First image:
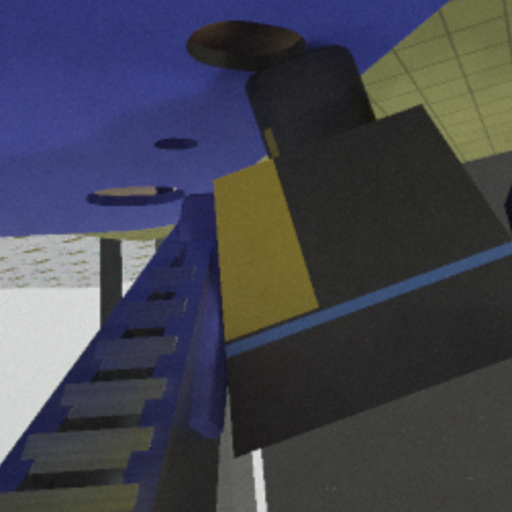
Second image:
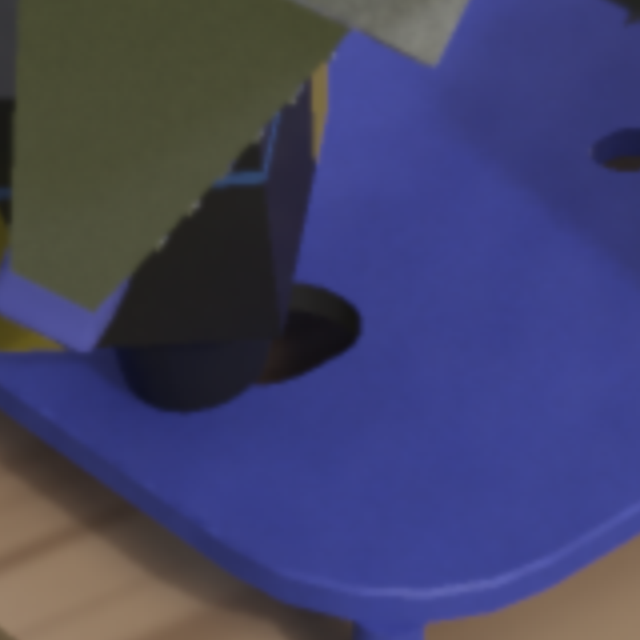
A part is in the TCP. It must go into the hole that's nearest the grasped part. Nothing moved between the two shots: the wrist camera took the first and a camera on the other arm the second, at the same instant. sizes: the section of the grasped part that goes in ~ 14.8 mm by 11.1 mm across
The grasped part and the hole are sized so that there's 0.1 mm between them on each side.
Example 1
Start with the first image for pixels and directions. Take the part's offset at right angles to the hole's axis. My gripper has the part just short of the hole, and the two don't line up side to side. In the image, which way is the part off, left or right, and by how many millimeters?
Right, 5.9 mm

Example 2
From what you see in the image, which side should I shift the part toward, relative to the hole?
The left

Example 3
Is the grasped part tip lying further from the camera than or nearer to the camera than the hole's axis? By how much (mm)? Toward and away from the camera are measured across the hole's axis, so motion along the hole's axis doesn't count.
further, 3.3 mm

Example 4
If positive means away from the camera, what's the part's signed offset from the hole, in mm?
+3.3 mm

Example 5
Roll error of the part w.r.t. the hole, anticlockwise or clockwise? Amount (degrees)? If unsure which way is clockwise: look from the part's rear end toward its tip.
anticlockwise, 38°

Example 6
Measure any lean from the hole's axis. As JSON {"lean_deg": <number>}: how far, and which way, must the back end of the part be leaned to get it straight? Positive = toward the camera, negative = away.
{"lean_deg": 10}

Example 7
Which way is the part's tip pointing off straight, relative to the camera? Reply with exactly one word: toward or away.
toward

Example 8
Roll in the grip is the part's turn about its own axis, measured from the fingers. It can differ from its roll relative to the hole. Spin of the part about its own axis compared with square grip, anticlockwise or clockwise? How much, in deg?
anticlockwise, 3°

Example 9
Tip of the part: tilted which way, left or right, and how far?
11° to the left

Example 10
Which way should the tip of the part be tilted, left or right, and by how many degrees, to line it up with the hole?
Right, 11 degrees

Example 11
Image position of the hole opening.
[248, 48]

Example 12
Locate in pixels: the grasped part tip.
[297, 68]

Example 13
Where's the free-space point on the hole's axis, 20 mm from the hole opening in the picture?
[266, 203]

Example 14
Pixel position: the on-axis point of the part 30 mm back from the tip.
[376, 288]

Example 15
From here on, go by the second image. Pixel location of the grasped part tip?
[201, 345]

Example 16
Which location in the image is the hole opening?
[269, 332]

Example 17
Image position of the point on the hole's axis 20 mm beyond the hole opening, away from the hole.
[276, 102]

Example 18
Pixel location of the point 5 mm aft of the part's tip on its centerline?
[186, 296]

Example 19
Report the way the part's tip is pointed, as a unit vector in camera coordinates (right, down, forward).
[0.20, 0.69, 0.70]

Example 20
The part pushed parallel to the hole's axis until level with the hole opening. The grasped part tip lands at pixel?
[201, 365]

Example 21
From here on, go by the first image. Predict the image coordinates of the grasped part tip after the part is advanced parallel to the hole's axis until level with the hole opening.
[295, 56]
